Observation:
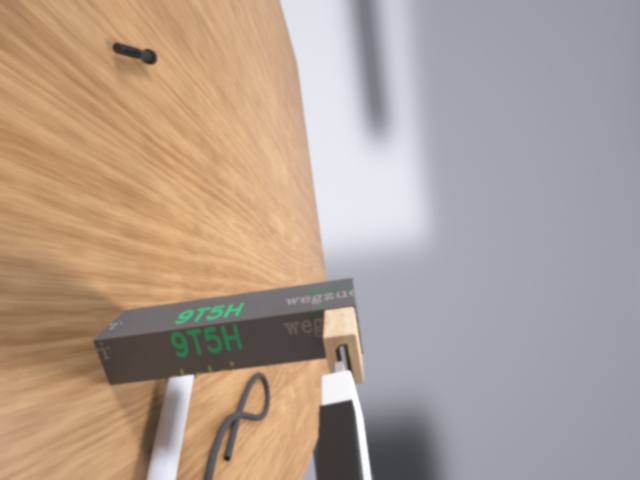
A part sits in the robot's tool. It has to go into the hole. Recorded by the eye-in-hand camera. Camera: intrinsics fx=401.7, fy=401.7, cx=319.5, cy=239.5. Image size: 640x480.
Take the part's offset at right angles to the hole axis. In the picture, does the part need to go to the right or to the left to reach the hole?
It needs to go to the right.

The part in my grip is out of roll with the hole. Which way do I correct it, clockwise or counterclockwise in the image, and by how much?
Clockwise, by 4.2°.

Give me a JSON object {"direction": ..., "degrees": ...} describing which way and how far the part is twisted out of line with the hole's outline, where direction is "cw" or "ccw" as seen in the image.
{"direction": "ccw", "degrees": 4.2}

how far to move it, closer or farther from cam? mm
closer, 0.7 mm

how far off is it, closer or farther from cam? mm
farther, 0.7 mm
